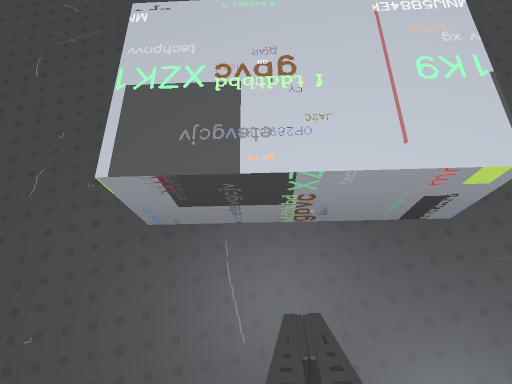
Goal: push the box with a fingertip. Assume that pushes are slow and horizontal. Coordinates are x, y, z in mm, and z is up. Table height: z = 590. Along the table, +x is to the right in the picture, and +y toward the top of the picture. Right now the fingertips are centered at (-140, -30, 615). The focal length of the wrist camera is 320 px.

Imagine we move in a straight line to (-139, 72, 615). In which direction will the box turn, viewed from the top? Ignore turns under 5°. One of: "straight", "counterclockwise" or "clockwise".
straight

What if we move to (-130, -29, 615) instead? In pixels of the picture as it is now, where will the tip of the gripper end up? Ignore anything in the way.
(334, 326)

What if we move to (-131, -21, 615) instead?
(327, 298)
